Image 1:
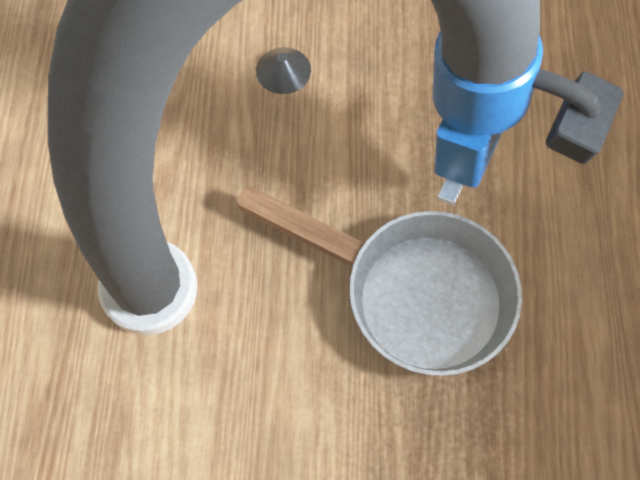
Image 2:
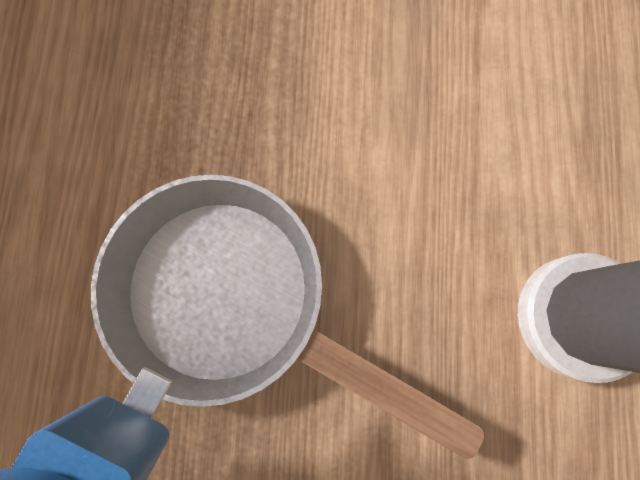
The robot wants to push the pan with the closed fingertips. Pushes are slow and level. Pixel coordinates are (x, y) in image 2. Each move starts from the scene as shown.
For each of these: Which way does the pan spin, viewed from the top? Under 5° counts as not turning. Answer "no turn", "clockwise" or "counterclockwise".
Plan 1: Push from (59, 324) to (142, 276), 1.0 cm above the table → clockwise
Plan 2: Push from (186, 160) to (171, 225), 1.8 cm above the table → counterclockwise
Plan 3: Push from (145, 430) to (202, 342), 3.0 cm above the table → no turn
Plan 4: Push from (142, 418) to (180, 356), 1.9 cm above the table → no turn
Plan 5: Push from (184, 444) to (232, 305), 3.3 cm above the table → counterclockwise
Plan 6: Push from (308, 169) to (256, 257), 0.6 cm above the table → no turn
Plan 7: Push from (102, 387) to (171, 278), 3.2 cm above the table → clockwise
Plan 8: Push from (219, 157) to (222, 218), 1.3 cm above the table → no turn
